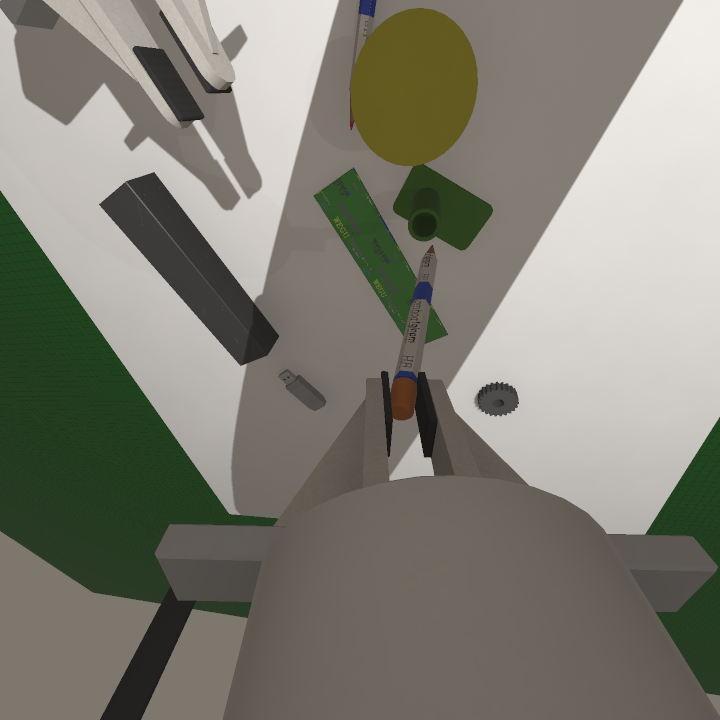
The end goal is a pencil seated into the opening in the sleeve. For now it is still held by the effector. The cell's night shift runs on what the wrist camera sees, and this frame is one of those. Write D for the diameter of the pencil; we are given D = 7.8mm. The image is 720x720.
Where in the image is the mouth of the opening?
(424, 225)

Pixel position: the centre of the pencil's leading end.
(432, 245)

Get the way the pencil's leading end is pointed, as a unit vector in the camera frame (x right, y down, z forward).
[0.23, -0.63, 0.74]

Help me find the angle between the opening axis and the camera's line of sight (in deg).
17°

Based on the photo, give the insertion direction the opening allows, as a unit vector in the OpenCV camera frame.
[0.17, -0.61, 0.77]

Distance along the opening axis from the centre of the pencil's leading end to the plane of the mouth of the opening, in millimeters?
1 mm

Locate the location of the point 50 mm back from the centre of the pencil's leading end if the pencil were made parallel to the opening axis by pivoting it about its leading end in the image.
(430, 288)

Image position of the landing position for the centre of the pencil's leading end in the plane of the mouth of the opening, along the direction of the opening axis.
(432, 244)

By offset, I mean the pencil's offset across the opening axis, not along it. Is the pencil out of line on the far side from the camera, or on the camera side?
On the far side from the camera, 10 mm.

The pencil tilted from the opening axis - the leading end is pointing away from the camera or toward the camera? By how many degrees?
Toward, 2°

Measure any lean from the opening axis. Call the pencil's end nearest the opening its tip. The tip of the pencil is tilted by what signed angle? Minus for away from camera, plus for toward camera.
+2°

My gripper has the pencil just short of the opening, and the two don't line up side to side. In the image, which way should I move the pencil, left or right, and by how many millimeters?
Left, 5 mm

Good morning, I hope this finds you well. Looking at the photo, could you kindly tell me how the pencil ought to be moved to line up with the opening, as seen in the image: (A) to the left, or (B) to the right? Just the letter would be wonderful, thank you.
A
